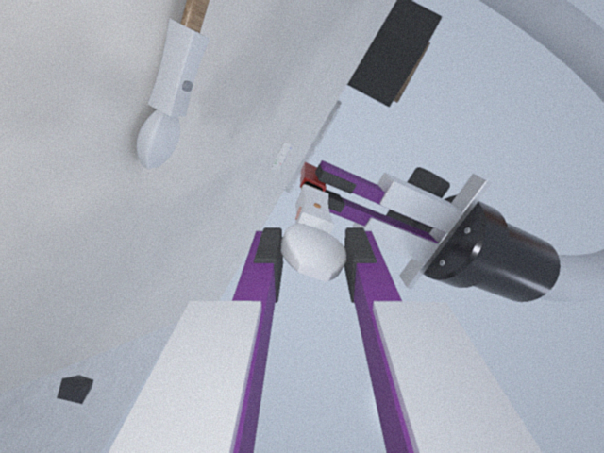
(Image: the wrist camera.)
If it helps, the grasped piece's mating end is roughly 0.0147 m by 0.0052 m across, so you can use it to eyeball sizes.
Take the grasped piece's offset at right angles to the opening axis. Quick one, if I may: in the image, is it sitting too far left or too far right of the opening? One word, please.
left

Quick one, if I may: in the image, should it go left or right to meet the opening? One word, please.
right

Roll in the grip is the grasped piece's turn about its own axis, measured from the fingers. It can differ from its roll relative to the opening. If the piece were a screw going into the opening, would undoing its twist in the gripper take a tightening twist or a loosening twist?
It would take a loosening twist of 22 degrees.

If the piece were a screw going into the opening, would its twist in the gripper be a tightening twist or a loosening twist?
It would be a tightening twist of 22 degrees.

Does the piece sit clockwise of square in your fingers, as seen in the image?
Yes

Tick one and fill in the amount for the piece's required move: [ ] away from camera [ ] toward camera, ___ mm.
Away from camera, 1 mm

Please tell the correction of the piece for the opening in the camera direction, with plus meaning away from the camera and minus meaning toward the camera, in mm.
+1 mm
